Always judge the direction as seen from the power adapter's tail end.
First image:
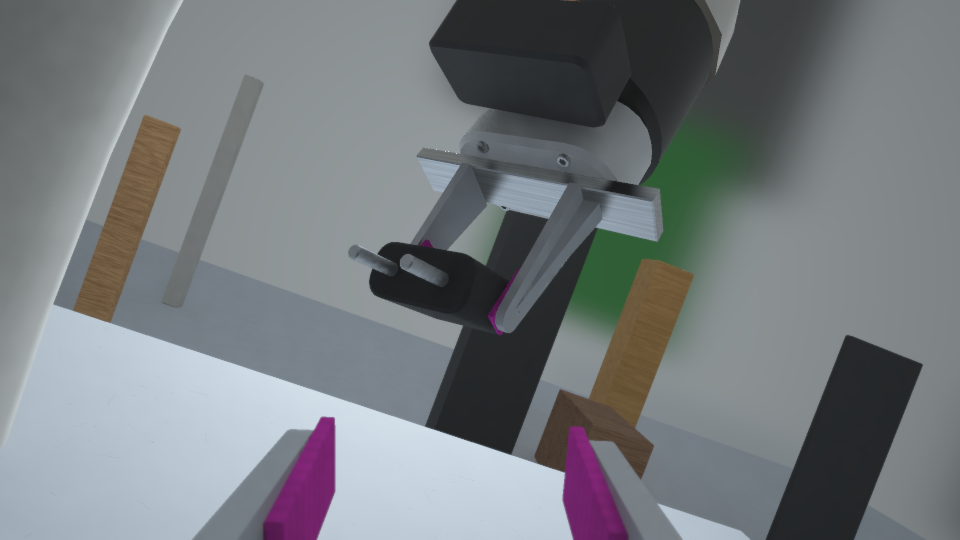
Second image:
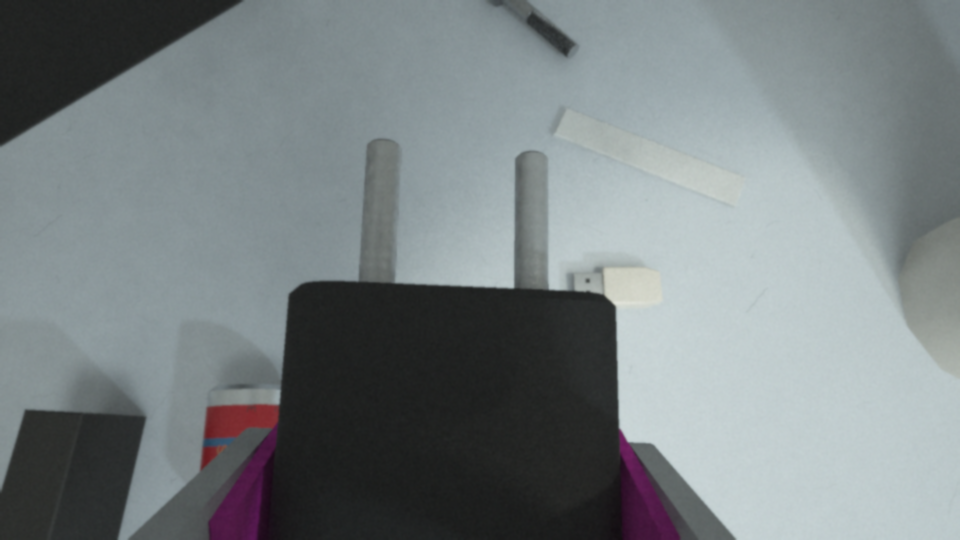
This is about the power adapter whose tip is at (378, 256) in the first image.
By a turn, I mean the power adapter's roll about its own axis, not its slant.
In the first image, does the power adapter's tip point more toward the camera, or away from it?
Toward
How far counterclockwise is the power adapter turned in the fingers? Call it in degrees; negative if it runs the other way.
-6
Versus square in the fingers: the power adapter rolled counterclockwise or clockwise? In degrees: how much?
6° clockwise
